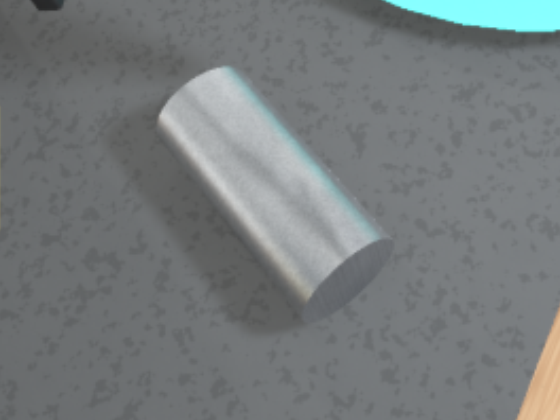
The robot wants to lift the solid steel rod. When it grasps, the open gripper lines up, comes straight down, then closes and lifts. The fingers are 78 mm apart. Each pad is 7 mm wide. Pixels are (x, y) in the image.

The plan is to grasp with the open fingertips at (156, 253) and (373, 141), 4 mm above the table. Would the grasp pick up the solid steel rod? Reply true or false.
true
